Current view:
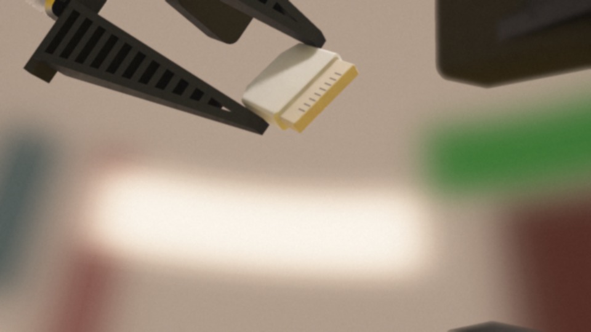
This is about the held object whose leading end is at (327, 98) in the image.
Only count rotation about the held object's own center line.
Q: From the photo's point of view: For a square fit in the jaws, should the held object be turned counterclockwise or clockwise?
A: counterclockwise
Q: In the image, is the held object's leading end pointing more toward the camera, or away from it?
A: toward
